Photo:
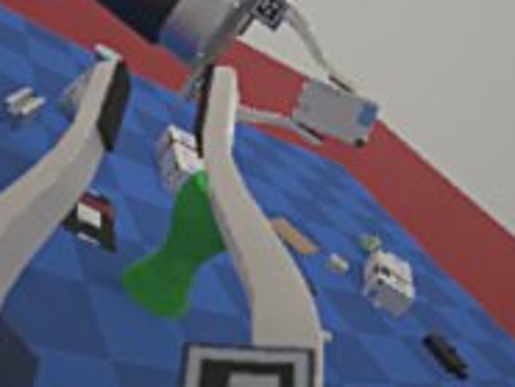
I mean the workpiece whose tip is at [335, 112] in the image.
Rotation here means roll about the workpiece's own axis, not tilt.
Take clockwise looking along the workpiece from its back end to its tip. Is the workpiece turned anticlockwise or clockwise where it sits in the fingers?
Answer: Clockwise

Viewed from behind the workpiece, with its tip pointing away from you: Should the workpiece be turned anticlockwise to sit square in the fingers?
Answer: Yes

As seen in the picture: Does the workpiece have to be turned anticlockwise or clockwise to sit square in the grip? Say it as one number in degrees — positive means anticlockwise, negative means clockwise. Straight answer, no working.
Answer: -13
